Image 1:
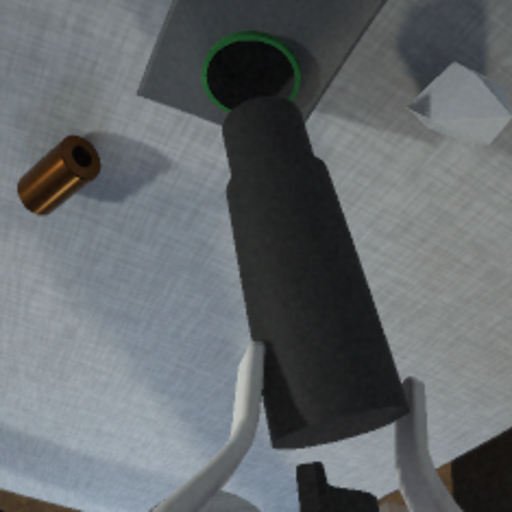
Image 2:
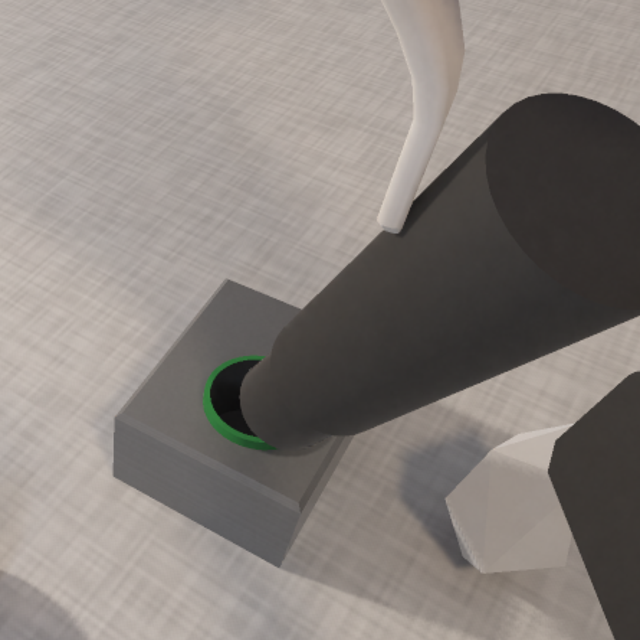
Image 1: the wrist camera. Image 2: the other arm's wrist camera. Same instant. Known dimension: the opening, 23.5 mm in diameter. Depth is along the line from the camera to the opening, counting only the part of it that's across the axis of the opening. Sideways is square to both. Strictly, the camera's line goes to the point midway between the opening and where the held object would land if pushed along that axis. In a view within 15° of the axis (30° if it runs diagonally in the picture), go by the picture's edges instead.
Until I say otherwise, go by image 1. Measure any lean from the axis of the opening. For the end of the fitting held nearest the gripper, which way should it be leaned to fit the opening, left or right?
left
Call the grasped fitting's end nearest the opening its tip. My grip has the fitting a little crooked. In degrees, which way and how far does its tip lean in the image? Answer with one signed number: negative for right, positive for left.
20°
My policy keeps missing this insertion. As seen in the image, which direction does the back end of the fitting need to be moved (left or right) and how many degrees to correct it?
Left, 20 degrees
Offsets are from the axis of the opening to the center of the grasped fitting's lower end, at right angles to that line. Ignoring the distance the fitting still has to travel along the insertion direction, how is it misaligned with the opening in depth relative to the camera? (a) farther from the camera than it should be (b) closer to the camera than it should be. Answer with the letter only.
a
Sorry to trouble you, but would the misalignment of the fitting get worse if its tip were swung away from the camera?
No
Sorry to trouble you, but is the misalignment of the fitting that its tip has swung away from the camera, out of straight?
No
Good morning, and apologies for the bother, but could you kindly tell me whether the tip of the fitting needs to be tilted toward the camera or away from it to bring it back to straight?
Away
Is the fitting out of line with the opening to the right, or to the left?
right
